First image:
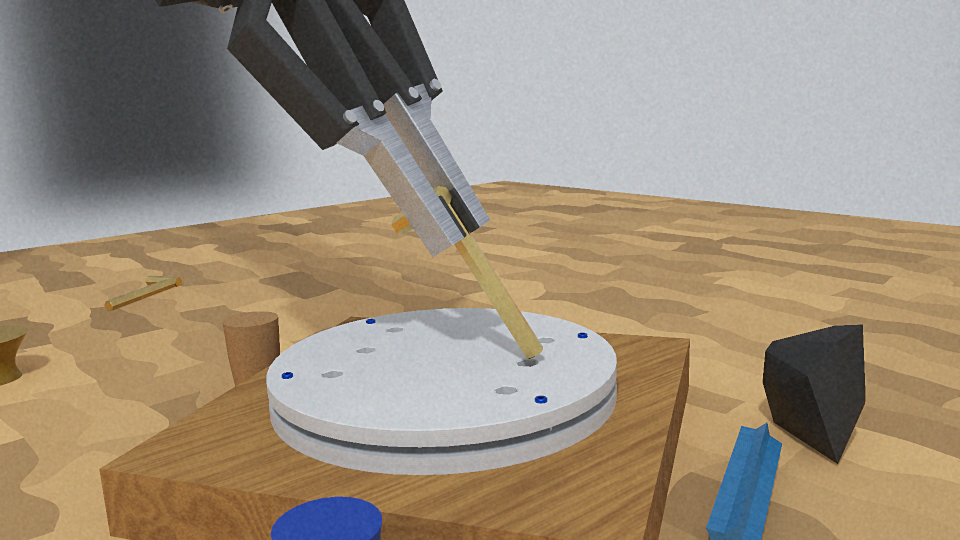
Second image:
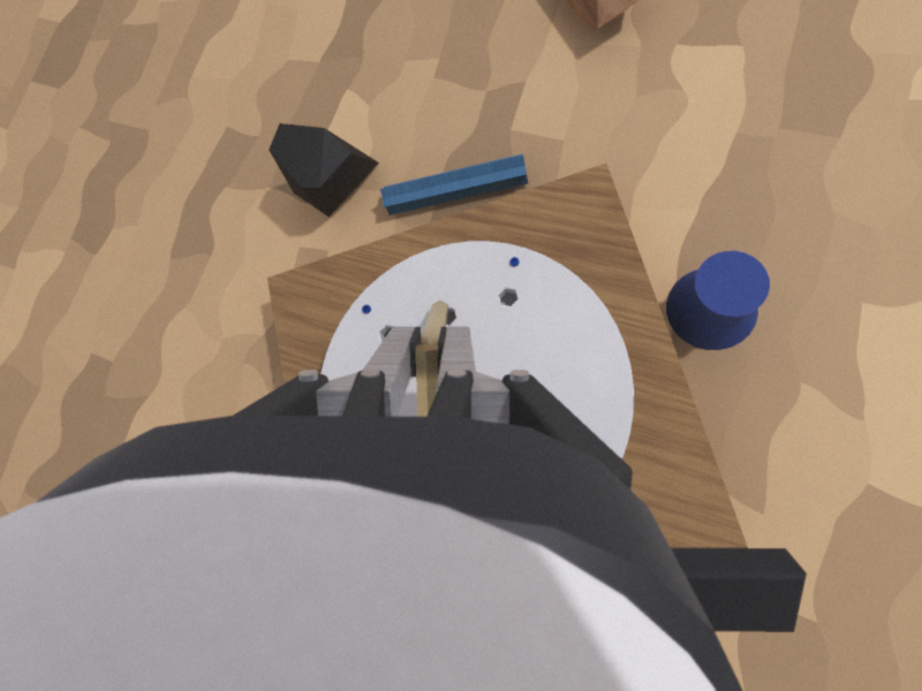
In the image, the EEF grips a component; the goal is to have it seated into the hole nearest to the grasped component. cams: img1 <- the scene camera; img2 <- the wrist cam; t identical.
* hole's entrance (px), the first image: (527, 362)
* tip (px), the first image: (535, 354)
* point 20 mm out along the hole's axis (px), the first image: (526, 311)
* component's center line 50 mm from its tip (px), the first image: (464, 242)
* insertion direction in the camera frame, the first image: [0.04, 0.97, 0.23]
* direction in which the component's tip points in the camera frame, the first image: [0.54, 0.84, 0.06]
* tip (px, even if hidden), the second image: (440, 308)
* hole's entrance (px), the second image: (446, 315)
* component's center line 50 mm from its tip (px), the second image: (431, 341)
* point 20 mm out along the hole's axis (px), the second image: (434, 302)
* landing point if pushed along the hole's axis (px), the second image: (442, 310)
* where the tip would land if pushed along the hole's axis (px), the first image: (536, 361)

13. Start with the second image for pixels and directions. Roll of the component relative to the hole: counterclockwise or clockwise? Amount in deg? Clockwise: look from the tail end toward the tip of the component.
clockwise, 17.4 degrees

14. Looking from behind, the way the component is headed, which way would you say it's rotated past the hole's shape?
Clockwise.

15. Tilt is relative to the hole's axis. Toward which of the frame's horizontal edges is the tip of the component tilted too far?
Toward the top edge

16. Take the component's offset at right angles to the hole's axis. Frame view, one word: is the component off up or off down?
up

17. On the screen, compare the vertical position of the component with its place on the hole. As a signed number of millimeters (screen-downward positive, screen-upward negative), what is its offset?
-2.6 mm

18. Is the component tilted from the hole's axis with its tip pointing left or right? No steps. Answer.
left

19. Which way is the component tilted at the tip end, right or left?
Left

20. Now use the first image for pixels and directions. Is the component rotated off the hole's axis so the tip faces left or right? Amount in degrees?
right, 30.8 degrees

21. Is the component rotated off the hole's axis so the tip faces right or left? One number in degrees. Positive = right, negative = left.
+30.8
